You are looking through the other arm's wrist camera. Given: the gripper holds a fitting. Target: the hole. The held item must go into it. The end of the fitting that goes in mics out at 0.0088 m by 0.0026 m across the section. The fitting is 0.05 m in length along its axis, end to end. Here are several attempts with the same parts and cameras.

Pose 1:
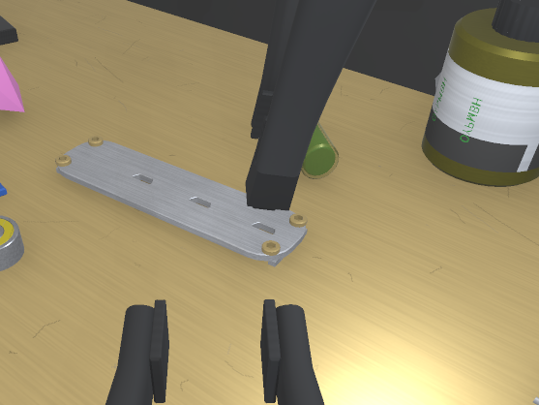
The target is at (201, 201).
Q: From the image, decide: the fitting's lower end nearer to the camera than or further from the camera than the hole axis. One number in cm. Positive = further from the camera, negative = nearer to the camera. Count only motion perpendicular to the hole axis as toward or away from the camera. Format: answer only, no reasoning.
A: -1.5
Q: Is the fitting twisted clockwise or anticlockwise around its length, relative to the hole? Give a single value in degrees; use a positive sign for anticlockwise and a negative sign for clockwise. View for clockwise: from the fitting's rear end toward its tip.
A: 36
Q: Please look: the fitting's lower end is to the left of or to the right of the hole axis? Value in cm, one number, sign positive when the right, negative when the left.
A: 2.4
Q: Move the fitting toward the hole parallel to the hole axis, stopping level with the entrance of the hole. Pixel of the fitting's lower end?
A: (261, 226)

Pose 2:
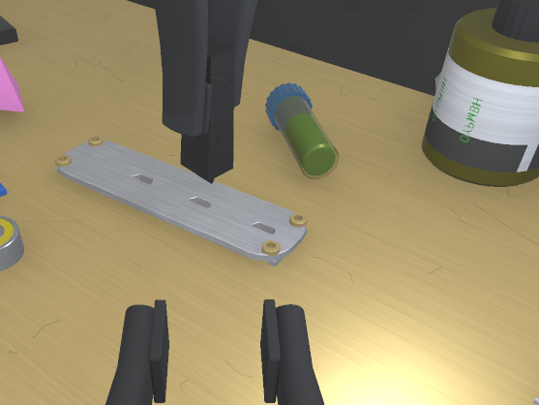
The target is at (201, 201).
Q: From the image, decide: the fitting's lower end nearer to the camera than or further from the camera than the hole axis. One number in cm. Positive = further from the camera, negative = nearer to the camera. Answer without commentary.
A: -0.2
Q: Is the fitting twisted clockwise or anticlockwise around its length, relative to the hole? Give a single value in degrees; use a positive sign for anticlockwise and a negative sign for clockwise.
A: -12
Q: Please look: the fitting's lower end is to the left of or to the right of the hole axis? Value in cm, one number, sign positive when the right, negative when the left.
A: 0.2
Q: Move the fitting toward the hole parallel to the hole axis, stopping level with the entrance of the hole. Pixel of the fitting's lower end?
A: (206, 204)

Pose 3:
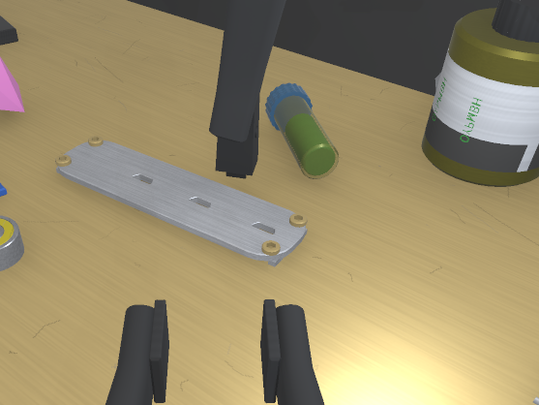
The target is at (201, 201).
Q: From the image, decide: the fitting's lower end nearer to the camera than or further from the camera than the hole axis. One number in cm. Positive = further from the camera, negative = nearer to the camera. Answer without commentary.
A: 1.9
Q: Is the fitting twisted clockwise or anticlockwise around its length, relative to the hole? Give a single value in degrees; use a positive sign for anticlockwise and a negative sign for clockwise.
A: 21
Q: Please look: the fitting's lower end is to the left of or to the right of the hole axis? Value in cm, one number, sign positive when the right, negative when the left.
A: 1.5
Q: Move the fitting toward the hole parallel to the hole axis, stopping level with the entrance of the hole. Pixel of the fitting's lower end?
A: (236, 176)

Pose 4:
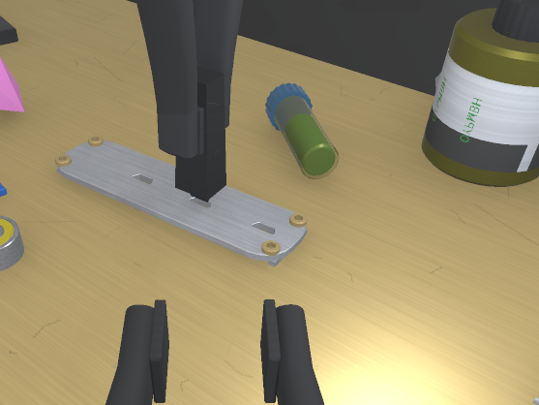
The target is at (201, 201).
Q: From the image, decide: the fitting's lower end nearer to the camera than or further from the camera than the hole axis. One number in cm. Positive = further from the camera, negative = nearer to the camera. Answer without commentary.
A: 0.0
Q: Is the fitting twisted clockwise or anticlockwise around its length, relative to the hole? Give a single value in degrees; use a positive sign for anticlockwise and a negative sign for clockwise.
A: 0
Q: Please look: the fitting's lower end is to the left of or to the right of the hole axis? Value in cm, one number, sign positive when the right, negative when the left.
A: 0.0
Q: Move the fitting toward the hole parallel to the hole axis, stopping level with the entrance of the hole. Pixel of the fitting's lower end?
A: (201, 201)

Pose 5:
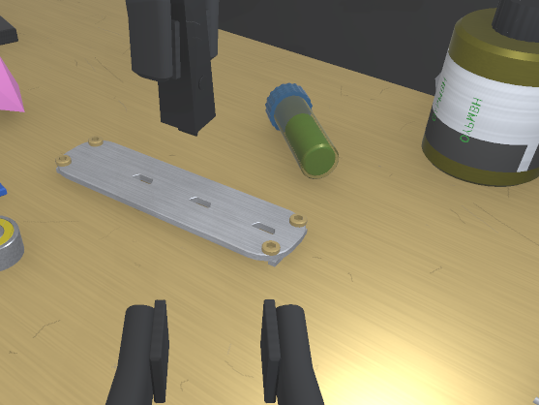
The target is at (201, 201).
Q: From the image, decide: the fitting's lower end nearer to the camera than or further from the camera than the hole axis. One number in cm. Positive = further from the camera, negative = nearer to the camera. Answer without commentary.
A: 0.3
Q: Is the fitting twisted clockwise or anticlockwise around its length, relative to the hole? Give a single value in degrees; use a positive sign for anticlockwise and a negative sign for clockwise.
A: 1
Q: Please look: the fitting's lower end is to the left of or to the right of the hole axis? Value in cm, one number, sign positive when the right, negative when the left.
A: -0.4
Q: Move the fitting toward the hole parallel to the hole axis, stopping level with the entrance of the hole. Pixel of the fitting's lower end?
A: (190, 197)

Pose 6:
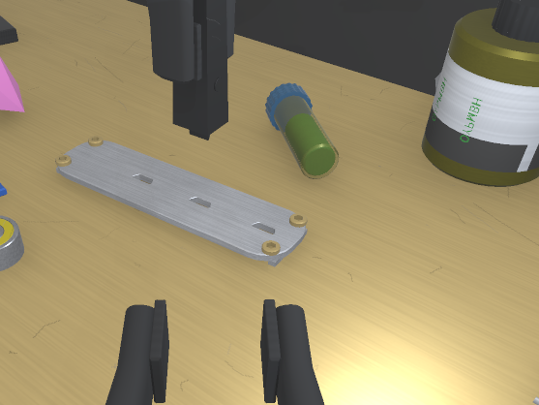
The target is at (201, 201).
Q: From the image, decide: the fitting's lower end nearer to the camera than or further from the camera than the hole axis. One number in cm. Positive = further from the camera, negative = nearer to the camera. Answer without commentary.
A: 0.0
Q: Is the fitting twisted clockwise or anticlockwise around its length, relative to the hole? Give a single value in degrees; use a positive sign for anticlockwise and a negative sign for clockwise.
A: 0
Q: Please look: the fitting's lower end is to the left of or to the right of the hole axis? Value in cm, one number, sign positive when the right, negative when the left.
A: 0.0
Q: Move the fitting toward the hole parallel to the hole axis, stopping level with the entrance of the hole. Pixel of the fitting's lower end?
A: (201, 201)

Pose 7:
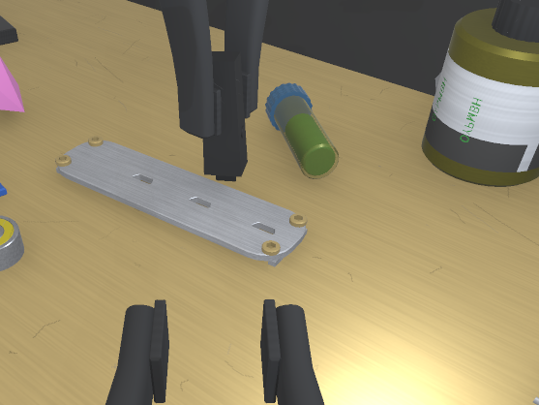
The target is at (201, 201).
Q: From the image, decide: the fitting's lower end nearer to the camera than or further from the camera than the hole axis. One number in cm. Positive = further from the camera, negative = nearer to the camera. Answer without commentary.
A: 1.5
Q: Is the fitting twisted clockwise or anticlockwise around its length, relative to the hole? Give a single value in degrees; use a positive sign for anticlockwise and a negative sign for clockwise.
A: 21
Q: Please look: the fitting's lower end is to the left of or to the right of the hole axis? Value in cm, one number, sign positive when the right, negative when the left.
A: 1.0
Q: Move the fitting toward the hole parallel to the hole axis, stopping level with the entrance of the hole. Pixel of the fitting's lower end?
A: (226, 182)

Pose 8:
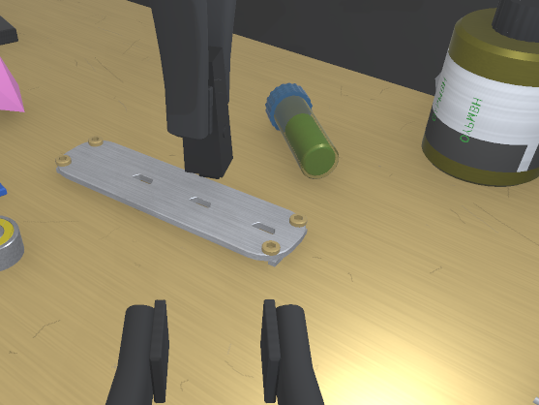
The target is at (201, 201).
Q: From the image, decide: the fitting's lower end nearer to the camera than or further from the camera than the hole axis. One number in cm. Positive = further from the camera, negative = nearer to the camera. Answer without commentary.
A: 0.5
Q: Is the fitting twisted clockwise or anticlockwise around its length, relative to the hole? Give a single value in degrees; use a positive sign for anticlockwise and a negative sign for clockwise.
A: 15
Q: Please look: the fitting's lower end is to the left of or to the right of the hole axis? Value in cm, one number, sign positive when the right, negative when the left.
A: 0.4
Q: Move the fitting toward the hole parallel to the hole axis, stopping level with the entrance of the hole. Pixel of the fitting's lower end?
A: (210, 194)
